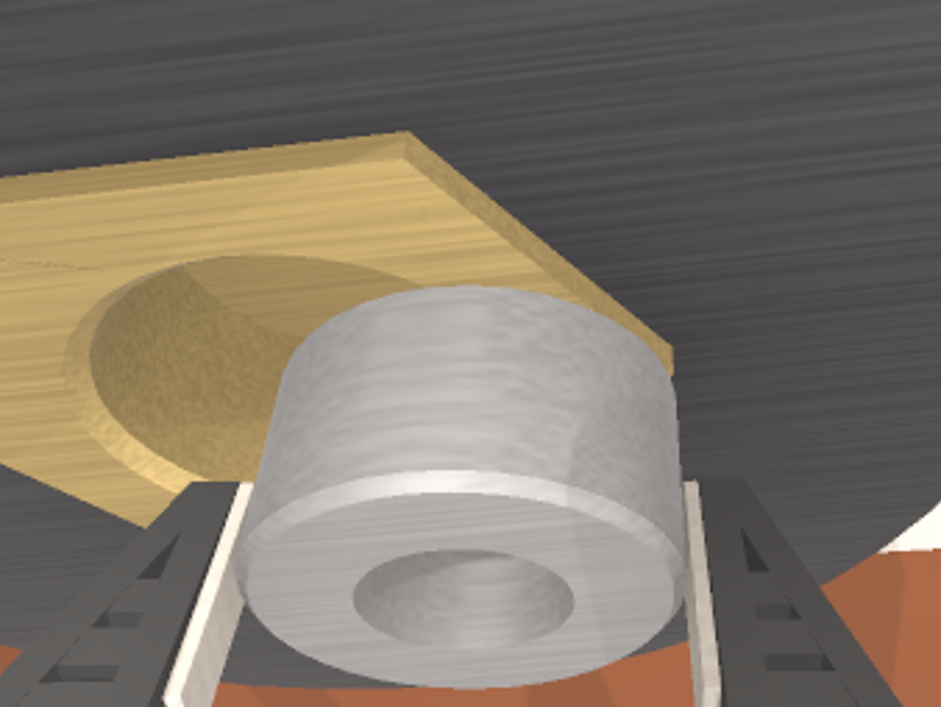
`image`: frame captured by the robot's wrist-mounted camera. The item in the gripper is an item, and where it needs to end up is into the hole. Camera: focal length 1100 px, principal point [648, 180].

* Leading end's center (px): [481, 413]
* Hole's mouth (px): [309, 409]
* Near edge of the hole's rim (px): [318, 272]
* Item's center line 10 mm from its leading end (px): [473, 509]
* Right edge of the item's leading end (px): [669, 434]
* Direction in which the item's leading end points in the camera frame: [-0.03, -0.69, 0.72]
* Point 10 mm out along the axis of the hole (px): [288, 504]
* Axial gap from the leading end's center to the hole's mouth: 1 mm
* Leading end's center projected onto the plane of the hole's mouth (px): [482, 403]
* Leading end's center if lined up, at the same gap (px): [307, 420]
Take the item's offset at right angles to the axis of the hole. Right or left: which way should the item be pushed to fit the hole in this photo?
It should be pushed to the left.
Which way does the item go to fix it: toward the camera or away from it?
Away from the camera, 4 mm.
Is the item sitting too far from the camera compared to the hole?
No
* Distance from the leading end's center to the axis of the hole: 16 mm
